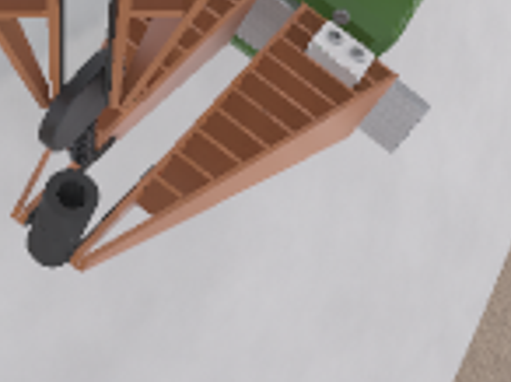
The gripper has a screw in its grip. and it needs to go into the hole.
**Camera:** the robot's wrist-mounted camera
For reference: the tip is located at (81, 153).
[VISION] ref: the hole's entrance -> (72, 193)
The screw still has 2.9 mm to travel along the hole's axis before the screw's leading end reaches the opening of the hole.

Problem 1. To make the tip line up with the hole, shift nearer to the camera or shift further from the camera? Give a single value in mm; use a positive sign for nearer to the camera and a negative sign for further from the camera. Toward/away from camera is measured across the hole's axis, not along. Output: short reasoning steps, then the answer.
Tip at (81, 153), hole at (72, 193)
Gap along the axis ≈ 2.9 mm
Pushed straight in, it lands at (79, 160)
Its miss has a component of 33.4 px further from the camera
Scale that way ≈ 4.72 px/mm
Offset = 33.4 / 4.72 = 7.1 mm
Final answer: 7.1
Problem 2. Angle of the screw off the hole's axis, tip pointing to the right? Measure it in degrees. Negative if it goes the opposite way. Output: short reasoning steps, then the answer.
Tip at (81, 153)
20 mm back along its center line: (83, 96)
If it were straight, that would be at (104, 97)
The difference has a component of 19.8 px to the left
At about 6.01 px/mm, that's 19.8 / 6.01 = 3.3 mm
Its back end leans asin(3.3 / 20) = 9° that way, so its tip points to the right
Final answer: 9
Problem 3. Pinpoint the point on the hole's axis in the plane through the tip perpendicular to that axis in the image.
(75, 186)
